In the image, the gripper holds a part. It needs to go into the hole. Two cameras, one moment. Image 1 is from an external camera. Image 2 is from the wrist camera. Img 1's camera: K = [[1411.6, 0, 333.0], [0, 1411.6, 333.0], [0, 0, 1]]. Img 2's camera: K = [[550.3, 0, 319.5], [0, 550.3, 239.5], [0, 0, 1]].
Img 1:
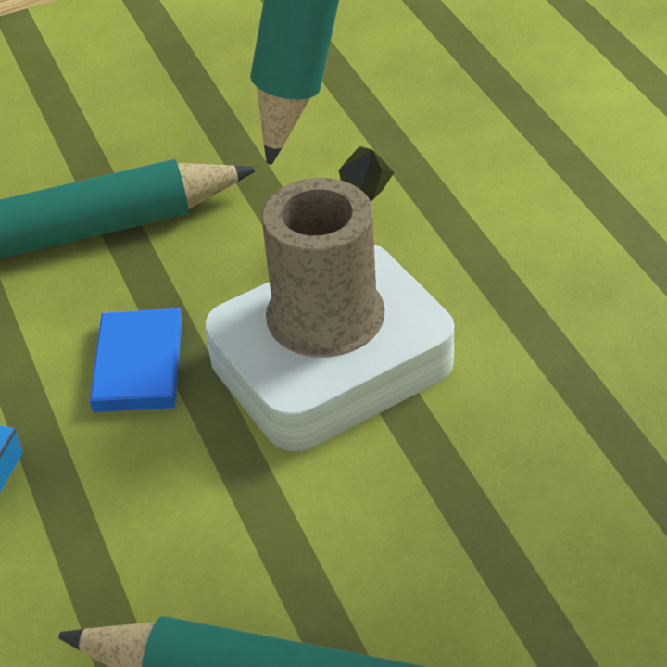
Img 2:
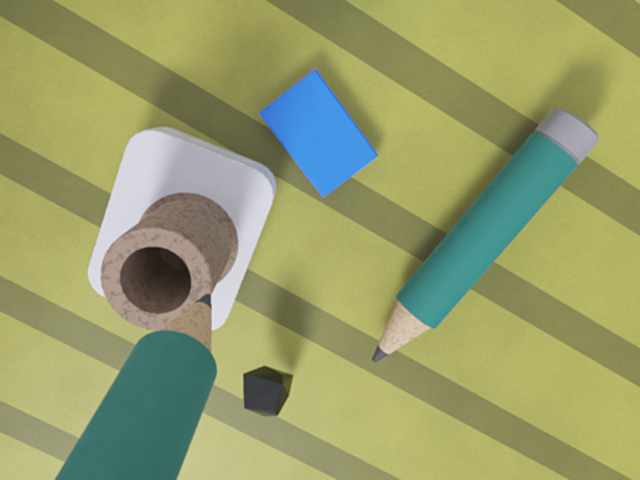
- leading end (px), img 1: (269, 162)
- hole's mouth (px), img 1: (316, 212)
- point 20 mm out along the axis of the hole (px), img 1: (311, 148)
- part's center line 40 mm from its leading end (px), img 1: (298, 16)
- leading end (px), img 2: (208, 296)
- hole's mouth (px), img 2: (155, 280)
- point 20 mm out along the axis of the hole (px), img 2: (129, 311)
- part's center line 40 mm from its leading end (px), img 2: (141, 432)
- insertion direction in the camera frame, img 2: [-0.01, -0.26, 0.97]
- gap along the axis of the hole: 9 mm
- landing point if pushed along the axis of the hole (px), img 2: (214, 283)
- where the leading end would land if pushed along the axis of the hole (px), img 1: (272, 190)
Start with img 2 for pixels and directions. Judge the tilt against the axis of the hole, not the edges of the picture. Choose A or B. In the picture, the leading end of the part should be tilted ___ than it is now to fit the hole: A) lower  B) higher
A
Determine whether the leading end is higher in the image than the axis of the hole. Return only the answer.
no
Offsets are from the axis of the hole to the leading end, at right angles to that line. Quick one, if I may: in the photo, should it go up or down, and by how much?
Up, 1 mm
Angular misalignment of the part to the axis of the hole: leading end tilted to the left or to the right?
right
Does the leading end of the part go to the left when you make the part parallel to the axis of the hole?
yes
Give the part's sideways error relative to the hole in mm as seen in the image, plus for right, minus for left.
+15 mm
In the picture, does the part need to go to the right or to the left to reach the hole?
It needs to go to the left.
